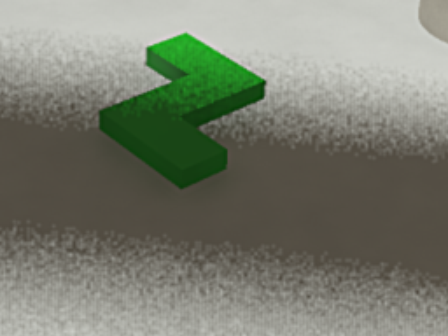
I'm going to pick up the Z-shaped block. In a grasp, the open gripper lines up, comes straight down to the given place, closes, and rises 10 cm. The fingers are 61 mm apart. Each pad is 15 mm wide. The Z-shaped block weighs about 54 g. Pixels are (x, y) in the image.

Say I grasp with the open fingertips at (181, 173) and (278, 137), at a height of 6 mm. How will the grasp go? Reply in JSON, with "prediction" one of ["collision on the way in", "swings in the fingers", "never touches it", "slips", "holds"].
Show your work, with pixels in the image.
Way in: a finger hits the Z-shaped block at (186, 168).
Answer: {"prediction": "collision on the way in"}
